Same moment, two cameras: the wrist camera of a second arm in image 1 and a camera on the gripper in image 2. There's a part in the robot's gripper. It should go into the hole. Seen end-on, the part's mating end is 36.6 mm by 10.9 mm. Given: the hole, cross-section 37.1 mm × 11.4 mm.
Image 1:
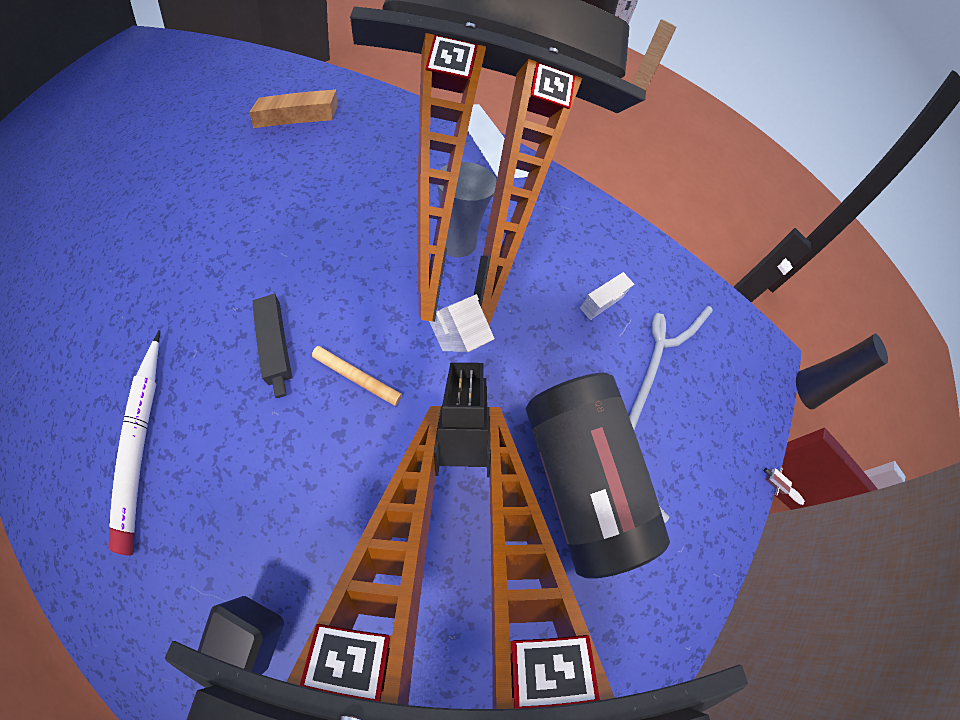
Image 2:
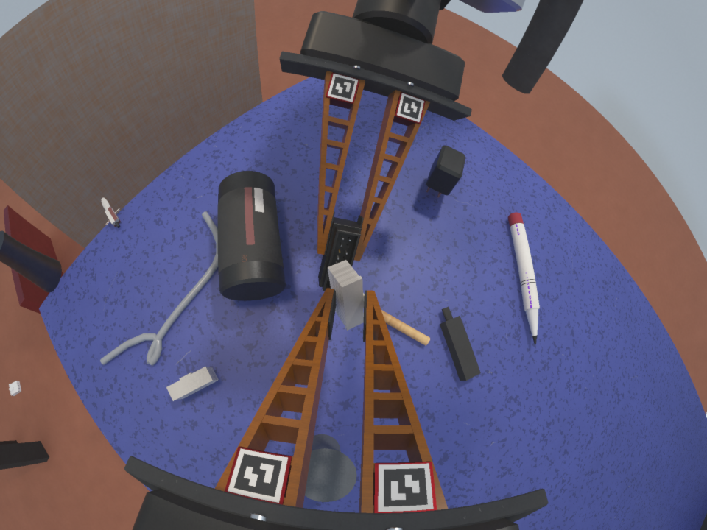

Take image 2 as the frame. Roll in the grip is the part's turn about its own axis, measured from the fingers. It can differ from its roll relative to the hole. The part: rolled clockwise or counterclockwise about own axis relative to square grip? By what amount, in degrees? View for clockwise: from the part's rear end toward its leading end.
4.2° counterclockwise

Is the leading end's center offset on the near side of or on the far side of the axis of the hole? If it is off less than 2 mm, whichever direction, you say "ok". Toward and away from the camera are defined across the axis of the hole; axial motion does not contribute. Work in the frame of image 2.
far side

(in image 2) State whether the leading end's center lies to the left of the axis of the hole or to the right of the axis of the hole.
left

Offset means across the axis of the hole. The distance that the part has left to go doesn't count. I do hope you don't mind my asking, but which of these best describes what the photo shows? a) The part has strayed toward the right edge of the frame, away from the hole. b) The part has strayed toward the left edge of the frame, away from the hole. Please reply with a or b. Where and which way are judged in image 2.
b

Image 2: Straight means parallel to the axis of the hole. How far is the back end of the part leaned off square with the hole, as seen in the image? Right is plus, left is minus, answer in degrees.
17.2°

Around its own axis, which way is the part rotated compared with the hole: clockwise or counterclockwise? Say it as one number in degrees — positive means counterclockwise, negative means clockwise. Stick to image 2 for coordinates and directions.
23.5

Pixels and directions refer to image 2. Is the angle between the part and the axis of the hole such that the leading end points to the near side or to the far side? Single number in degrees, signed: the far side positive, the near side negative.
-21.2

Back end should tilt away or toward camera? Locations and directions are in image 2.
toward
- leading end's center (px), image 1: (466, 346)
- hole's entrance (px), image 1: (465, 382)
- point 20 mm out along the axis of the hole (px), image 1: (465, 332)
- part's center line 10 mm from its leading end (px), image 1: (455, 322)
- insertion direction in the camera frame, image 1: [-0.01, 0.94, 0.35]
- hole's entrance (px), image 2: (341, 263)
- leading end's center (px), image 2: (339, 286)
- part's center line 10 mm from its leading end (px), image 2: (347, 298)
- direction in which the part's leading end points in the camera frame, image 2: [-0.48, -0.57, 0.66]
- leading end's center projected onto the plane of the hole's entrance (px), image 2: (337, 277)
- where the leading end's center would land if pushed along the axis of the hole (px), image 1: (466, 372)

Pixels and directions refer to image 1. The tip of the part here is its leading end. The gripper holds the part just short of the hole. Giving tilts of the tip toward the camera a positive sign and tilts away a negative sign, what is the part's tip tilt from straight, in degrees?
+12.5°

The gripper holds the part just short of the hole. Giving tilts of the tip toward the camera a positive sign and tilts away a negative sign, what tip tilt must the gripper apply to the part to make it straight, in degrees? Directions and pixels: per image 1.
-12.5°
